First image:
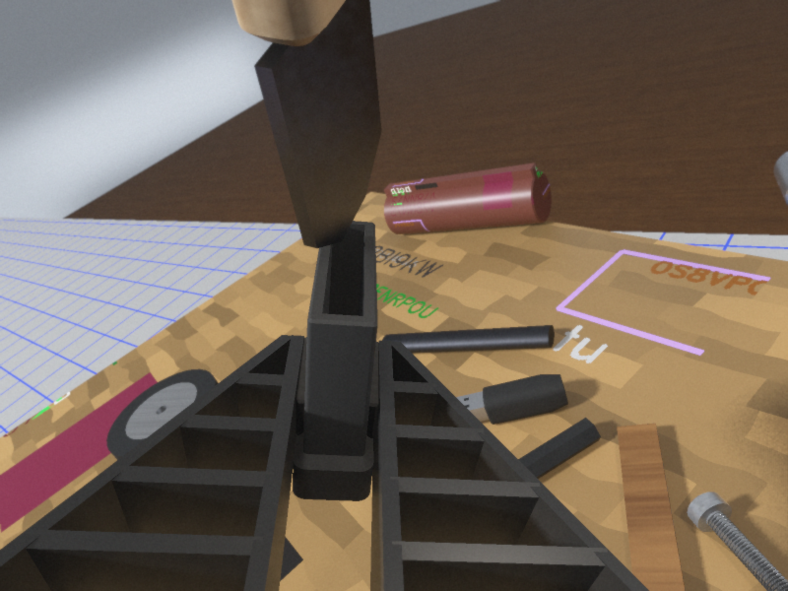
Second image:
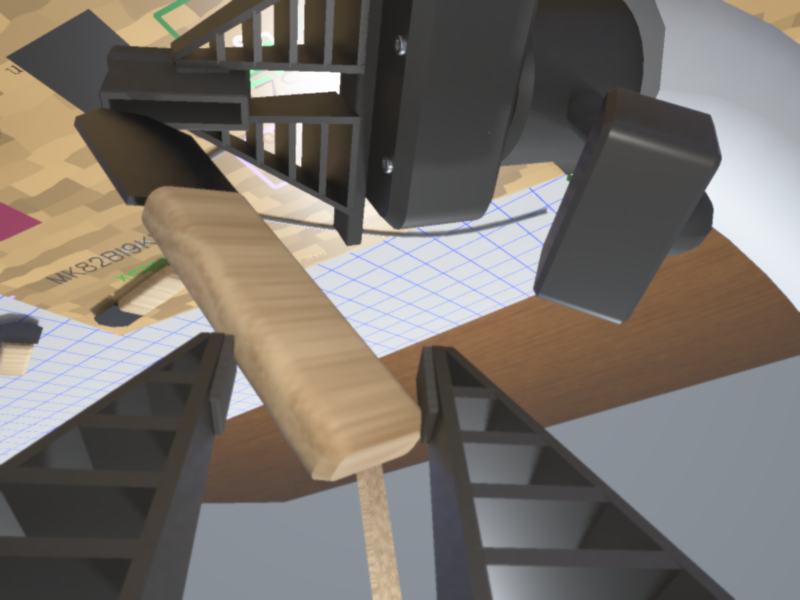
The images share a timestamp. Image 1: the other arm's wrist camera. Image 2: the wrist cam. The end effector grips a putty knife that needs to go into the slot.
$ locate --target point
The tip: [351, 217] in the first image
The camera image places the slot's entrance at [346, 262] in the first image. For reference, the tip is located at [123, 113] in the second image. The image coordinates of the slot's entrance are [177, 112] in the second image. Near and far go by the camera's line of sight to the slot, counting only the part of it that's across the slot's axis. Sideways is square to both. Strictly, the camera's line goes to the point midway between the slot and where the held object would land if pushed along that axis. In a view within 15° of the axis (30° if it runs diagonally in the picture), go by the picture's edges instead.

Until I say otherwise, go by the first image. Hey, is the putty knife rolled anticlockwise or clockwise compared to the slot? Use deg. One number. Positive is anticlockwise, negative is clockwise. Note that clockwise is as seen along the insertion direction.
-22
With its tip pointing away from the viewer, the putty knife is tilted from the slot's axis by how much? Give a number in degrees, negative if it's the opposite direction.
25
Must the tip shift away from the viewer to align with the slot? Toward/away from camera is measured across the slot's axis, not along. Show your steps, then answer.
The first image: tip at [351, 217], slot at [346, 262]
The second image: tip at [123, 113], slot at [177, 112]
Let g be the gap along the axis, d the offset away from the first image's camera, and s the offset to the right in the first image
s ≈ 0.2 mm
In the first image it looks 7.8 mm out along the axis: 0.89 g + 0.46 d = 7.8
In the second image it looks -11.7 mm across the axis (right is positive): -0.98 d - 0.21 s = -11.7
Solving: g = 2.6 mm, d = 11.9 mm
So: no
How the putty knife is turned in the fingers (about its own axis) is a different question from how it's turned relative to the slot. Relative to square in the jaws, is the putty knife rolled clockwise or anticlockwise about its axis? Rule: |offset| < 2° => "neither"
clockwise
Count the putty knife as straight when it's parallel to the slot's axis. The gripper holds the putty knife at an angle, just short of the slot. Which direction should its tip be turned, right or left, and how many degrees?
Left, 9 degrees
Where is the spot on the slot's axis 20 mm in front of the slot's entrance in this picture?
[355, 135]
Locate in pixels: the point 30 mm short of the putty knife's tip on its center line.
[325, 62]
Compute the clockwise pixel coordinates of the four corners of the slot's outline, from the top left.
[333, 222], [365, 224], [364, 316], [322, 313]
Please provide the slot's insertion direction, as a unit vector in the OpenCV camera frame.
[-0.10, 0.86, 0.50]
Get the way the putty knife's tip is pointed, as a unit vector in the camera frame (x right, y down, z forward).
[0.05, 0.57, 0.82]
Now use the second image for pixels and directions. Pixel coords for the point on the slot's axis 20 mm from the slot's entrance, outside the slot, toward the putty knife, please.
[173, 145]
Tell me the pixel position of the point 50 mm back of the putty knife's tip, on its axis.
[217, 238]
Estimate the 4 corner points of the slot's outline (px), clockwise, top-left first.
[107, 98], [241, 102], [241, 124], [111, 121]
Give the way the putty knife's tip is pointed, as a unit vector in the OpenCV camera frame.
[-0.59, -0.65, 0.48]
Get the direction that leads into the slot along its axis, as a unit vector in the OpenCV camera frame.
[-0.23, -0.61, 0.76]
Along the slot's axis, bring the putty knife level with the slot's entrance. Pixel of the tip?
[125, 109]
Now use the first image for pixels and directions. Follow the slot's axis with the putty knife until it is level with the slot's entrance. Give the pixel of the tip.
[350, 231]
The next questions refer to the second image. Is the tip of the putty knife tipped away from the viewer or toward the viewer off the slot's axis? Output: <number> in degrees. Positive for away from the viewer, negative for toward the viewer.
-1
